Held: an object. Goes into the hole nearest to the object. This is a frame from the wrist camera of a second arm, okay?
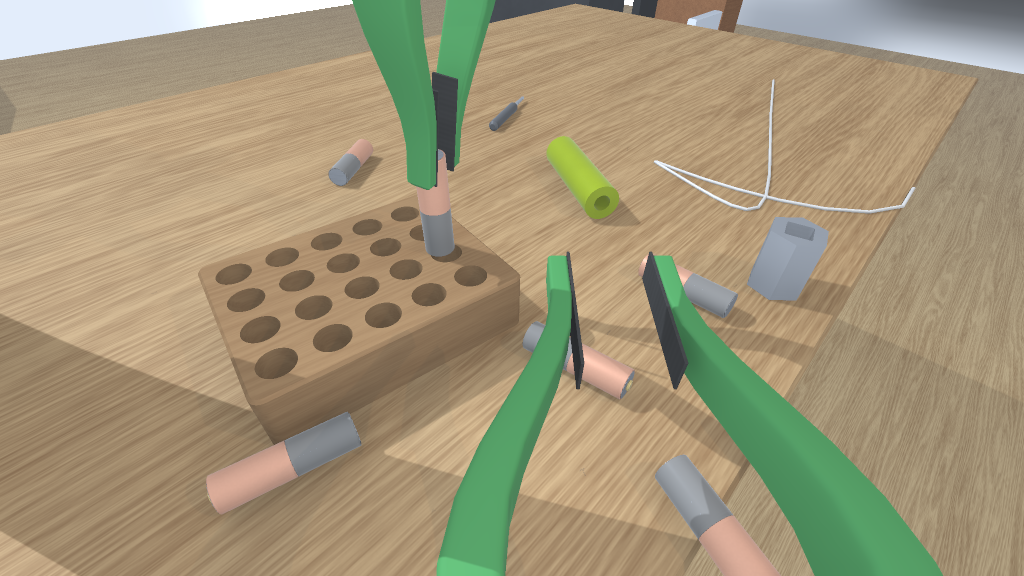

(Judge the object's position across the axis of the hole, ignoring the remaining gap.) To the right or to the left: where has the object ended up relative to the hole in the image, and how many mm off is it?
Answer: To the left, 2.8 mm

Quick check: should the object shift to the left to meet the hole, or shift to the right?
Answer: It should shift to the right.

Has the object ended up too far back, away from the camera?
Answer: Yes
